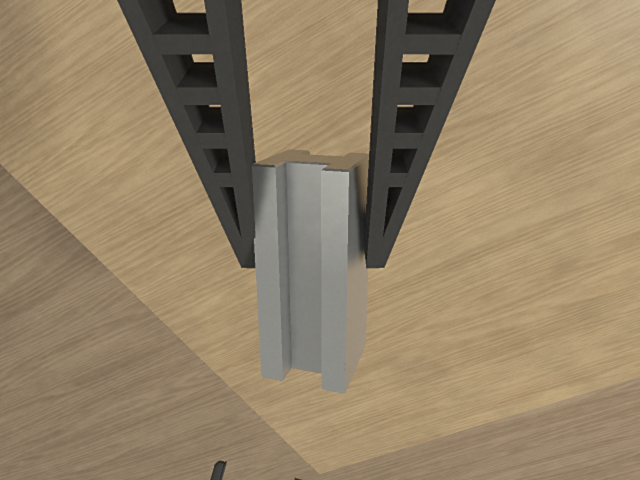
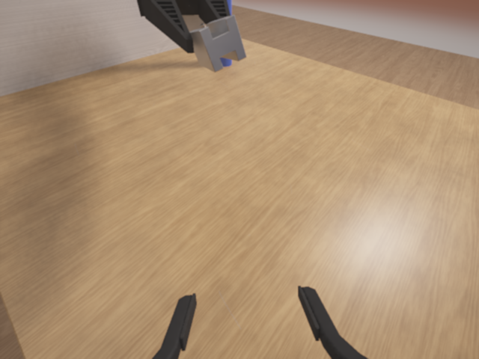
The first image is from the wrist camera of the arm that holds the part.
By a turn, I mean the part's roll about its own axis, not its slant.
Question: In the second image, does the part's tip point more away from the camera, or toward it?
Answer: toward

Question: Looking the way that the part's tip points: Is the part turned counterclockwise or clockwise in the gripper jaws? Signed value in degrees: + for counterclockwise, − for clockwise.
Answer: -17.6

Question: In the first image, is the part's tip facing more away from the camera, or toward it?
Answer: away
